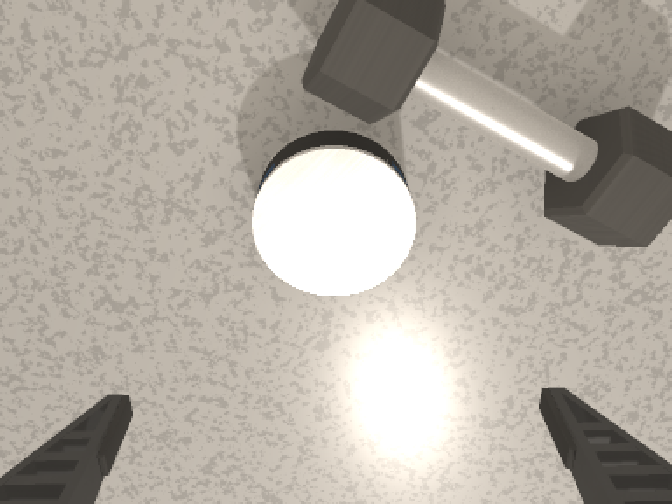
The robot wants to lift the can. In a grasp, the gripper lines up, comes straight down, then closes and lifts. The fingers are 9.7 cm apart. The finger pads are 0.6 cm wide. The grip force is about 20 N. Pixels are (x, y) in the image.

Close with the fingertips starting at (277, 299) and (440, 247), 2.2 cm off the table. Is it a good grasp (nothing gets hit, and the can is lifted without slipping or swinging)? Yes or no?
No
